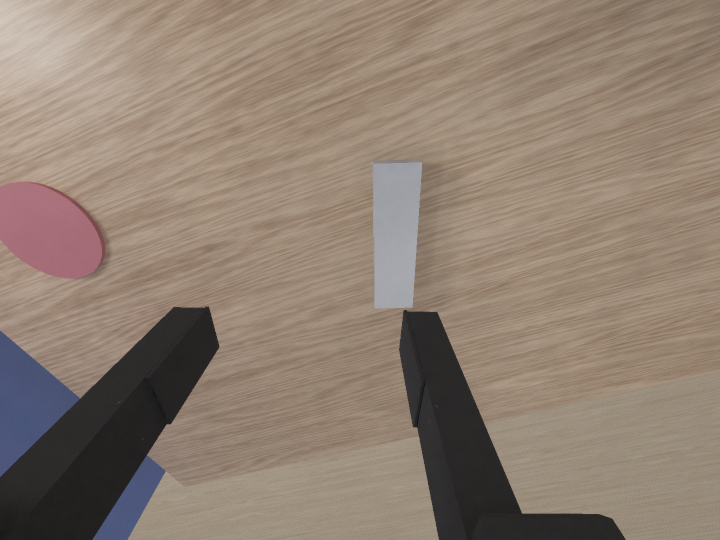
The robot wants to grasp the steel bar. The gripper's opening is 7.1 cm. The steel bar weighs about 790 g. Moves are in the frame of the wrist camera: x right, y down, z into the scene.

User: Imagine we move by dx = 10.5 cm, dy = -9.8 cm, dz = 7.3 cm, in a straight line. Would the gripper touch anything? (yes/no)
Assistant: no

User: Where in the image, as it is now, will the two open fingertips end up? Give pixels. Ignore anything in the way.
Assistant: [437, 150] and [547, 153]

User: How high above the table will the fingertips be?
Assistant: 5.1 cm

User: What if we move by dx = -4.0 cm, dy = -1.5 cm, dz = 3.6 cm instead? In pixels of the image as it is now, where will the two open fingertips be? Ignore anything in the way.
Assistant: [172, 283] and [312, 286]

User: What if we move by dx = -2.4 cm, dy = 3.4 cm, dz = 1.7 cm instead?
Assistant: [180, 395] and [342, 398]
